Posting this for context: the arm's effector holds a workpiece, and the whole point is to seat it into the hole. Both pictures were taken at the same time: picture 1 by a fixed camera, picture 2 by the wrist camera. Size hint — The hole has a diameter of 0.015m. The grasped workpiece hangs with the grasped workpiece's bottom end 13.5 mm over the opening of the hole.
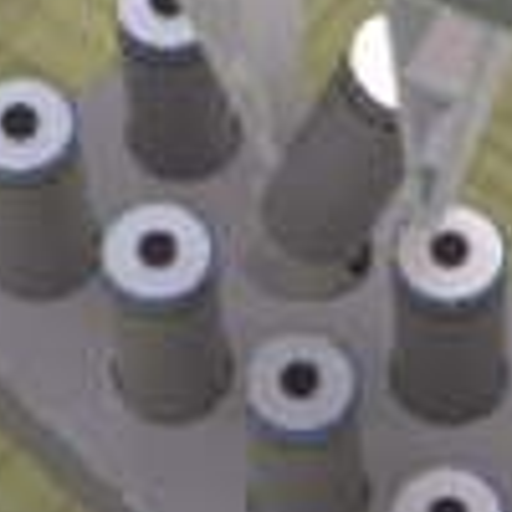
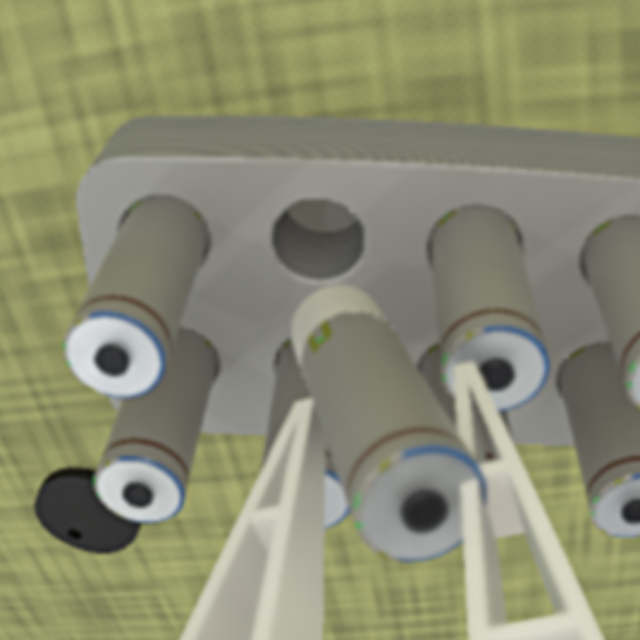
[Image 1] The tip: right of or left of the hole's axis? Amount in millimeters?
3 mm left
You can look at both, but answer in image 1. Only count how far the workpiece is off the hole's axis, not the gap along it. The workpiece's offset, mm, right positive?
-3 mm
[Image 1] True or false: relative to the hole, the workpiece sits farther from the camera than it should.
False
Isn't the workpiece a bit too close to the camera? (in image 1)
Yes
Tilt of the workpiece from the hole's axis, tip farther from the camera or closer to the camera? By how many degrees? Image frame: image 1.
1° farther
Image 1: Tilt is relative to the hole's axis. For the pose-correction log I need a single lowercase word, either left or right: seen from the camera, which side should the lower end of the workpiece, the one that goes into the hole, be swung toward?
right
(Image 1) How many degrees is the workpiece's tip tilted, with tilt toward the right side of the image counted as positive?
-18°
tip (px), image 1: [290, 254]
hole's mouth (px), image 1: [314, 250]
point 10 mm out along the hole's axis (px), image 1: [312, 213]
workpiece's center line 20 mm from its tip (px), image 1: [334, 181]
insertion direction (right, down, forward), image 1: [0.02, 0.46, 0.89]
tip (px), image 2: [337, 328]
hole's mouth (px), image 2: [318, 242]
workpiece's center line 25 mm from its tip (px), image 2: [371, 401]
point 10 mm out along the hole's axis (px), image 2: [313, 274]
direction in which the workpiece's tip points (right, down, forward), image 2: [-0.23, -0.41, 0.88]
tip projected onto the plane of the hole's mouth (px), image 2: [340, 282]
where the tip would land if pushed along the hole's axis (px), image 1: [293, 303]
